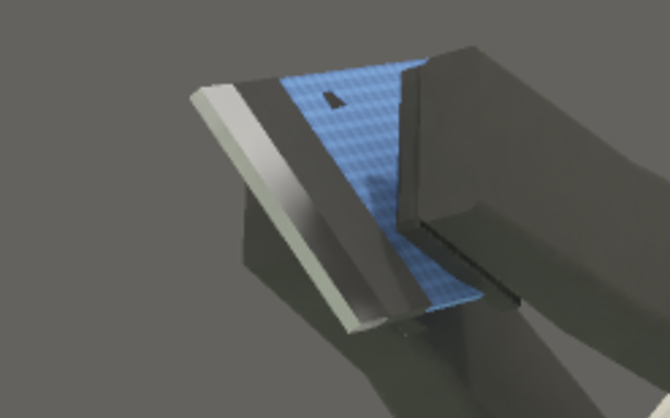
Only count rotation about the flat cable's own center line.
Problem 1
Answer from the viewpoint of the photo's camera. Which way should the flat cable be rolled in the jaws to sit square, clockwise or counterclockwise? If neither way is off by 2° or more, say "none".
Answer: clockwise
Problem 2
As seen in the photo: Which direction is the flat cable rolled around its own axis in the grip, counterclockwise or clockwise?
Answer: counterclockwise
